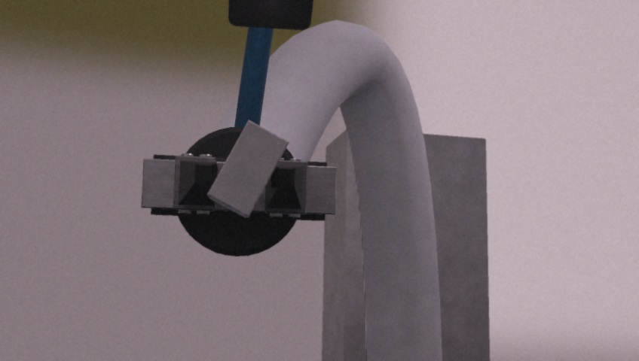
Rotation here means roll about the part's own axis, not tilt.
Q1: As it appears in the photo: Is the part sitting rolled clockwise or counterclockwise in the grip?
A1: clockwise
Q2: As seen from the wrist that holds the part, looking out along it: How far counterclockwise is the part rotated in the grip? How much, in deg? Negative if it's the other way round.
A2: 26
